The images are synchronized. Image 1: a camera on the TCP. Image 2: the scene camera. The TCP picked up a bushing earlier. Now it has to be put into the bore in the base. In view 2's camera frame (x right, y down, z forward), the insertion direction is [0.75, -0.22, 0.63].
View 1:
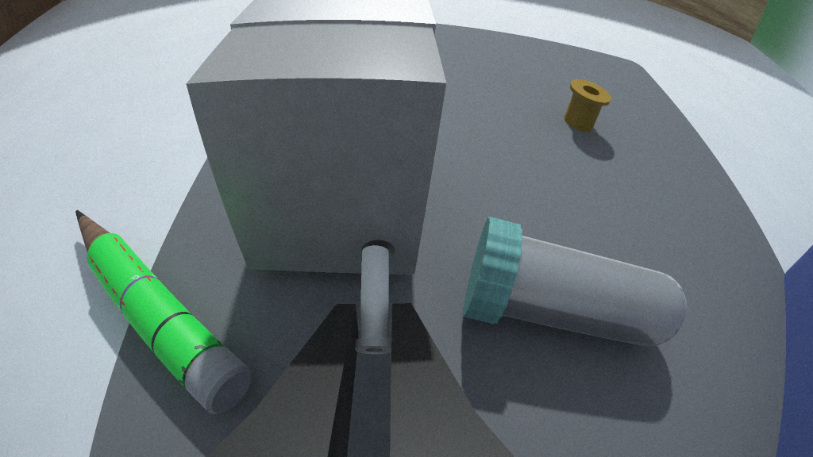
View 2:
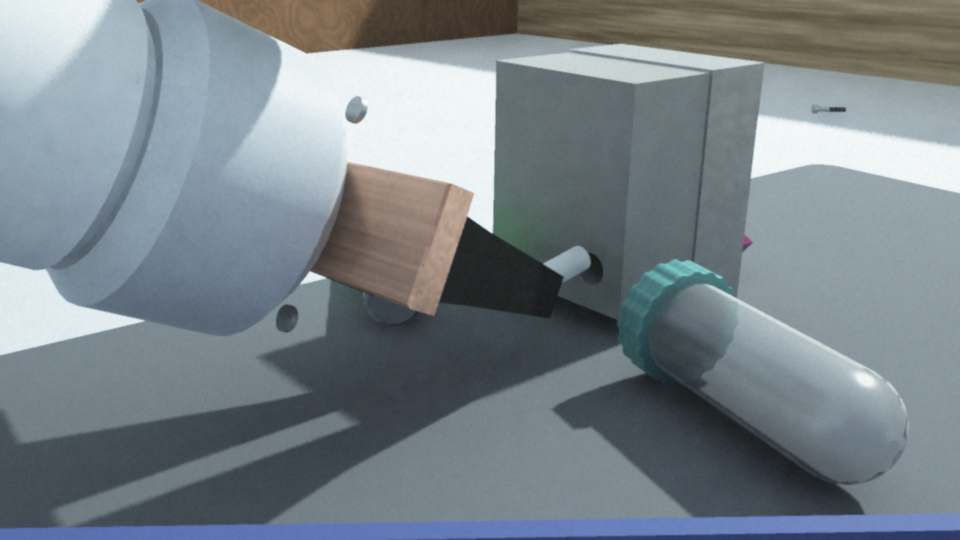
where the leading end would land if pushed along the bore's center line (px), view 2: (589, 255)
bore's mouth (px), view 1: (378, 250)
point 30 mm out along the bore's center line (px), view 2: (506, 296)
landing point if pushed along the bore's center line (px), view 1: (375, 242)
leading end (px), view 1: (375, 251)
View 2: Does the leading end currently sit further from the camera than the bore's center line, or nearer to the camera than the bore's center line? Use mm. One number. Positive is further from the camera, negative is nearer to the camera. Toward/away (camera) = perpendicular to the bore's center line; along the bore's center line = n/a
-1.0
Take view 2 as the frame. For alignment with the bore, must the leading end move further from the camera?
yes
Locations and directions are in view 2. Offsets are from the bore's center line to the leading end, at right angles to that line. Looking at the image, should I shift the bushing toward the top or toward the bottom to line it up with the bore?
Shift it toward the bottom of the image.
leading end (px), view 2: (580, 257)
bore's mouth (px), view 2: (590, 268)
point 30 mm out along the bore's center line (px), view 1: (377, 358)
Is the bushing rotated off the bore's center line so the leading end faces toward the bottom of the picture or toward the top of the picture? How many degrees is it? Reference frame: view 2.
9° up
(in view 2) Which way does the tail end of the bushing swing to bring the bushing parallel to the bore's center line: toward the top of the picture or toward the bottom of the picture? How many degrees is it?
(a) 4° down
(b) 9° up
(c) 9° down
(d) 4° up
b
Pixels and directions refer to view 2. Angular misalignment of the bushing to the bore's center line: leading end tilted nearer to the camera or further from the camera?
nearer
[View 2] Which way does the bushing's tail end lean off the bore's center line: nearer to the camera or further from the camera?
further
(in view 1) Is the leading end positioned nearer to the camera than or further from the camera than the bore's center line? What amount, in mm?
3.5 mm nearer
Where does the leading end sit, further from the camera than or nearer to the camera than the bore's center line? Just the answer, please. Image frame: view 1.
nearer
